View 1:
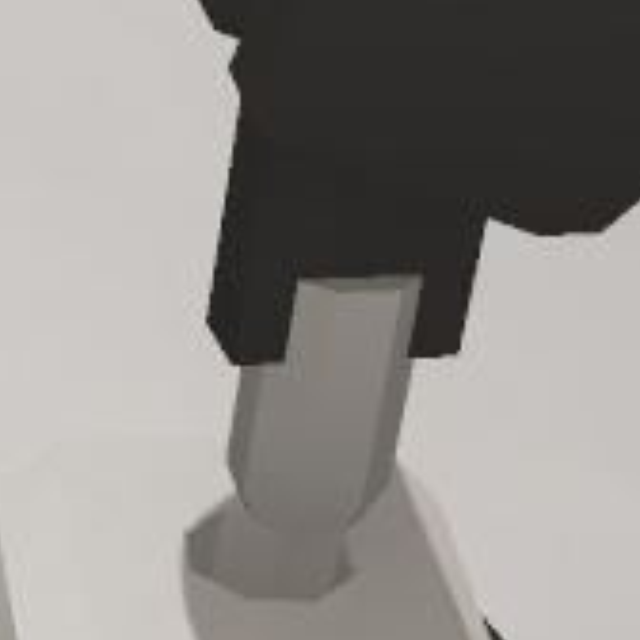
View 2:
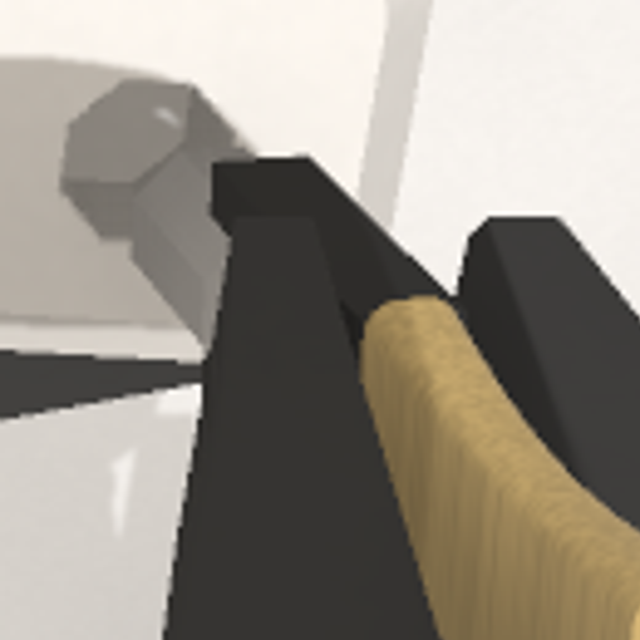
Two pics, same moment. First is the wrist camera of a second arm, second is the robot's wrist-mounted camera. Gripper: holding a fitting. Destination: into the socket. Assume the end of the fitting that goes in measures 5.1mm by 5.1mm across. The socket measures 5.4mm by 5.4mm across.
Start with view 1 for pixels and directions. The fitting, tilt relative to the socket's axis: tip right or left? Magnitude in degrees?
1 degree right
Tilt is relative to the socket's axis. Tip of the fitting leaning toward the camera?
Yes
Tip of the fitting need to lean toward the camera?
No
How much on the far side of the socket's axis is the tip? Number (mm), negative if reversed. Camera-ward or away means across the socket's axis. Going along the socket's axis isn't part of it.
2.0
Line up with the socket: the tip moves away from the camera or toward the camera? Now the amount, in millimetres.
2.0 mm toward
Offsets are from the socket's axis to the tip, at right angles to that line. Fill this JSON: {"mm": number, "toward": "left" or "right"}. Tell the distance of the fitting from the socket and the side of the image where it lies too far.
{"mm": 0.7, "toward": "right"}
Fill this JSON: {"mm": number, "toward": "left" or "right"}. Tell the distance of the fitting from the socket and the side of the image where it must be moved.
{"mm": 0.7, "toward": "left"}
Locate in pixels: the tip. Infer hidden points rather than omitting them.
(300, 508)
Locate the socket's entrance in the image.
(269, 551)
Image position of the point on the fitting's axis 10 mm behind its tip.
(348, 240)
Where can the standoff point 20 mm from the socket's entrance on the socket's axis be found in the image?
(380, 4)
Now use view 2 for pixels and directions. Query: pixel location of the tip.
(196, 209)
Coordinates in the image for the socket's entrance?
(147, 163)
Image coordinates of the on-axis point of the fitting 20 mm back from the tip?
(396, 434)
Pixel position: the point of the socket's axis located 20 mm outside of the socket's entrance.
(287, 380)
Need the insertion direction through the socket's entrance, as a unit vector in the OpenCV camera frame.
[-0.04, -0.40, 0.91]
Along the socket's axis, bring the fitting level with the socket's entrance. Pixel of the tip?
(192, 203)
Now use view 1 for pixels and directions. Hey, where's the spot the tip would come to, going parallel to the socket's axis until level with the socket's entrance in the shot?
(297, 524)
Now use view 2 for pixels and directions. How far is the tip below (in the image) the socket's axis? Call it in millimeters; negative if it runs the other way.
1.4
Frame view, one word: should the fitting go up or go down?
up
